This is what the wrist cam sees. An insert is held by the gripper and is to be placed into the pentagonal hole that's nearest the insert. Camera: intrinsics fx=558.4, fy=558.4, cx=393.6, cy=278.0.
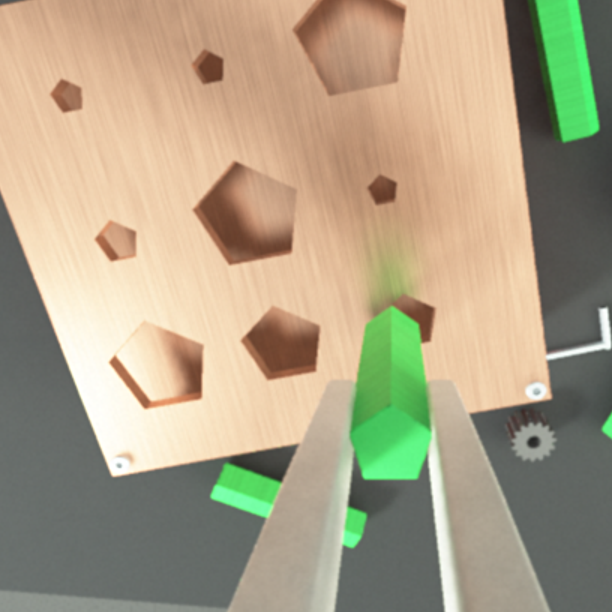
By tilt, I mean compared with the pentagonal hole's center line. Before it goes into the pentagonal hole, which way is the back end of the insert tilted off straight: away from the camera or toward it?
The back end is tilted 4° toward the camera.

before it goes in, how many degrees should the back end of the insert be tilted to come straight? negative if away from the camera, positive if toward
-4°

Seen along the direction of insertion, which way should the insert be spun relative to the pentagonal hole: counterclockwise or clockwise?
It should be spun counterclockwise.

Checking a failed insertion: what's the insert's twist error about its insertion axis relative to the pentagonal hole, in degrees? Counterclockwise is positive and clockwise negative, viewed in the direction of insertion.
-11°

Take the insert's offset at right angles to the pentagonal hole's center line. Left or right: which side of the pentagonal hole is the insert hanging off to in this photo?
left

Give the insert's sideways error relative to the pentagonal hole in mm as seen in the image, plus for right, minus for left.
-6.1 mm

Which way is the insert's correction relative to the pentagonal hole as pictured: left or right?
Right
